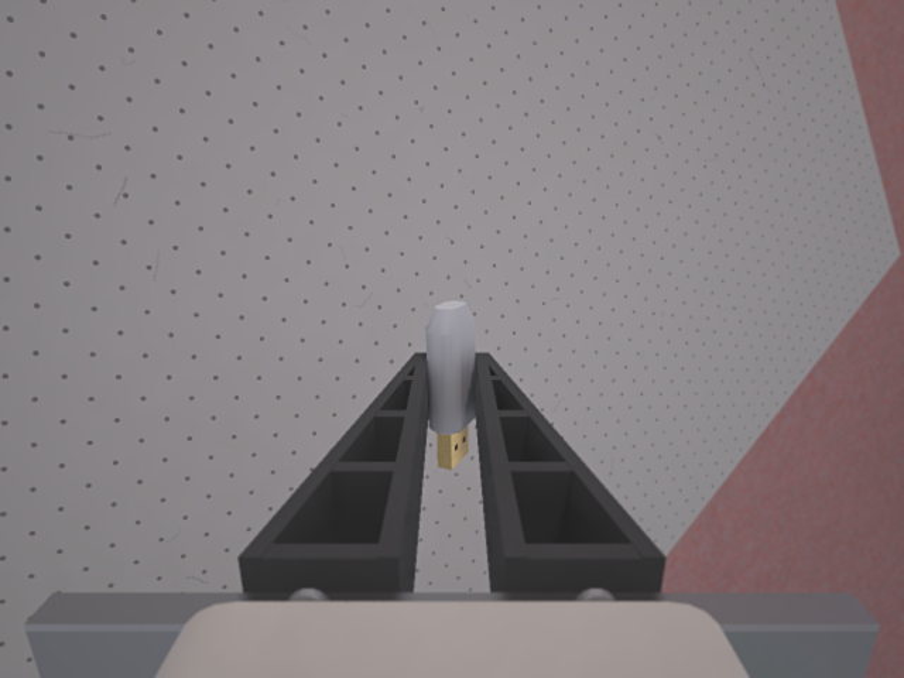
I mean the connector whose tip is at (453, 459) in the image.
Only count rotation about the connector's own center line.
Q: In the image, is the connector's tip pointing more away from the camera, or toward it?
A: away

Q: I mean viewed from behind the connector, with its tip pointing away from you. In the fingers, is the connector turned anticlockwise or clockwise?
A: clockwise
